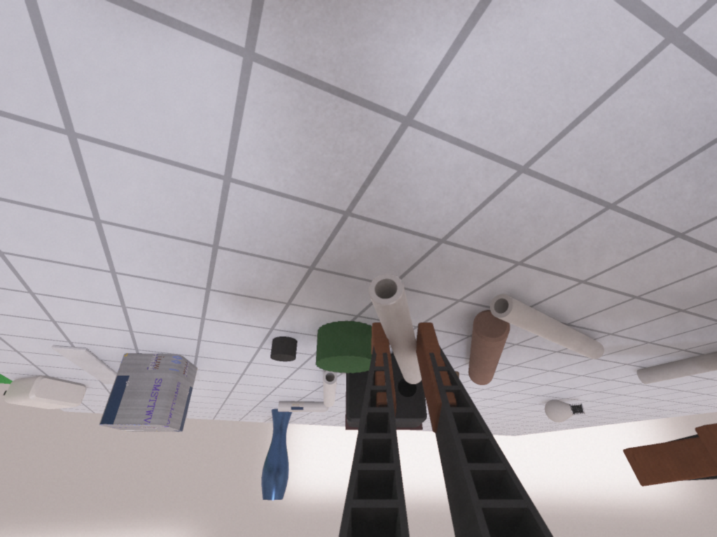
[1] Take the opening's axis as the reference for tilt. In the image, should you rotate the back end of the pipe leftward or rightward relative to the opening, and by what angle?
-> Rightward, 13°
